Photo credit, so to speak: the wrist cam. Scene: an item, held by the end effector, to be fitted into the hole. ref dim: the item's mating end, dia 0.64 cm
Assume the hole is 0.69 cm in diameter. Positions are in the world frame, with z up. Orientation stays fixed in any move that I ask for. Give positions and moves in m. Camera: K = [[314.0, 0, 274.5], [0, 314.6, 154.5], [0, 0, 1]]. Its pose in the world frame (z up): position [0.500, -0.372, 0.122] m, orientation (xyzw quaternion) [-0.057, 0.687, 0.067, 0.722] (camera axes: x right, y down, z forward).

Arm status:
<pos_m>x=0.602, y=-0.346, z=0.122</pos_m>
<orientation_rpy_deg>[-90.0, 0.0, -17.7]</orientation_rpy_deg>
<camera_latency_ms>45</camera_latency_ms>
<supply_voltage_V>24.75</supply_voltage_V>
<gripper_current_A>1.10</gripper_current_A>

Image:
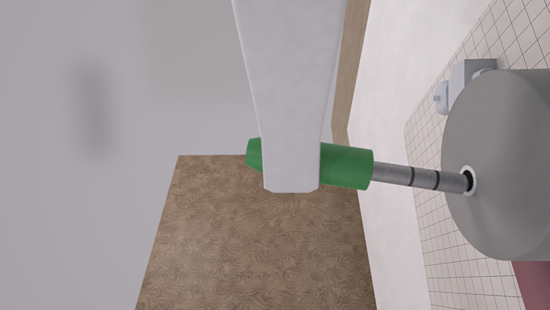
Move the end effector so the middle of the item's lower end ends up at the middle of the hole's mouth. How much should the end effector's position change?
x=0.000, y=-0.001, z=-0.001
